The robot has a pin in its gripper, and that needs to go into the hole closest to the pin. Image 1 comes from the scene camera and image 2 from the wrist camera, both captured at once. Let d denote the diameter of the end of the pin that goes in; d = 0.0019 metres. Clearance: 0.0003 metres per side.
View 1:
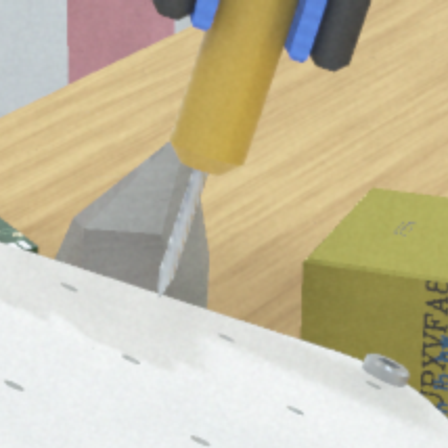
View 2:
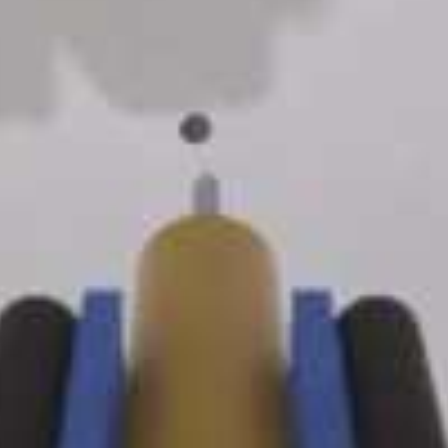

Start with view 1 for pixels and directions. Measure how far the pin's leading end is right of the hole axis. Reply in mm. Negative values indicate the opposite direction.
0
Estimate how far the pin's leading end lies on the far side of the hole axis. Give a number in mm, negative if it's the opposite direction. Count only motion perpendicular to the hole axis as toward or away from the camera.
0
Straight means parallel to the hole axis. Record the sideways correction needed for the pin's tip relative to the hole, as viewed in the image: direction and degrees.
Left, 5.7°
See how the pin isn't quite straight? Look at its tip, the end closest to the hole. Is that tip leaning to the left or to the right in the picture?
Right
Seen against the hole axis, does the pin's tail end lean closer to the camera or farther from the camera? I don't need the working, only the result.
Farther
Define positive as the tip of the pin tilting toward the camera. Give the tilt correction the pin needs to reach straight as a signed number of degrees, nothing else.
-1.7
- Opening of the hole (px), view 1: (130,359)
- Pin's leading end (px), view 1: (158,297)
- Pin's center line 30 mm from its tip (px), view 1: (239,54)
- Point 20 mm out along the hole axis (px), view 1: (198,208)
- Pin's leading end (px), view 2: (206,173)
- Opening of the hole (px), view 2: (196,129)
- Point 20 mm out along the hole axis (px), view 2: (222,243)
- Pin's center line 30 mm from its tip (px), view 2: (206,367)
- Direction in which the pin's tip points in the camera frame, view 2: [0.00, -0.39, 0.92]
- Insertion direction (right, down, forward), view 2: [-0.10, -0.42, 0.90]
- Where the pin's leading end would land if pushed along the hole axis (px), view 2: (196,129)
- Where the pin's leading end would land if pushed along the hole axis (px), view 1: (131,359)
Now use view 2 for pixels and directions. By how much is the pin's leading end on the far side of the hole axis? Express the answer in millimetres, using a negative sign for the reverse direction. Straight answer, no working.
0
